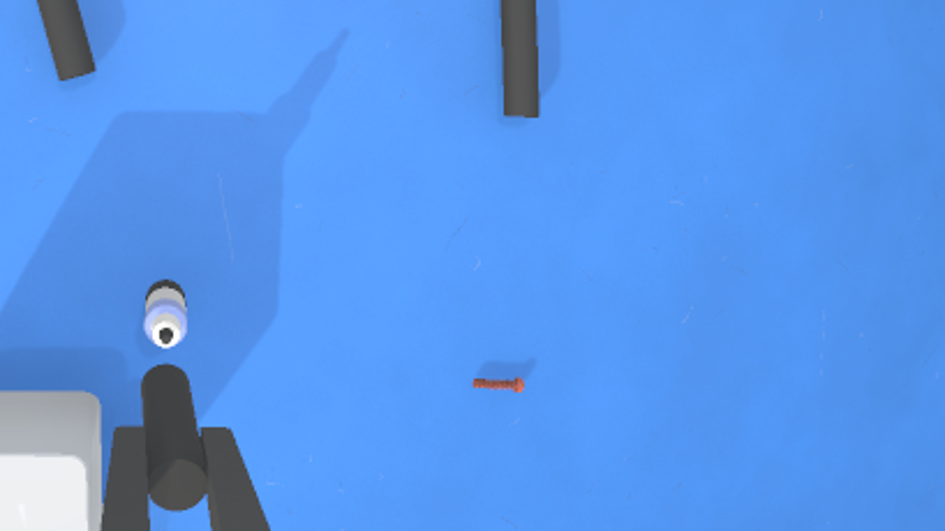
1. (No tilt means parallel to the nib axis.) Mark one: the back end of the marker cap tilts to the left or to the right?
right

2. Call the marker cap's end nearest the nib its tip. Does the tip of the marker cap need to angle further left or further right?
Further right

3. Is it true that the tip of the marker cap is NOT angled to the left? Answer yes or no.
no

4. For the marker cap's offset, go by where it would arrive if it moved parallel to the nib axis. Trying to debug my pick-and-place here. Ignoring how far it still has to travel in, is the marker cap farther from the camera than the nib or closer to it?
Farther

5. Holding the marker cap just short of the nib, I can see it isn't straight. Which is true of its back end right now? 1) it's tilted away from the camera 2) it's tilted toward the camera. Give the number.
1

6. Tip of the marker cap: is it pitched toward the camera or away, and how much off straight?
Toward, 6°
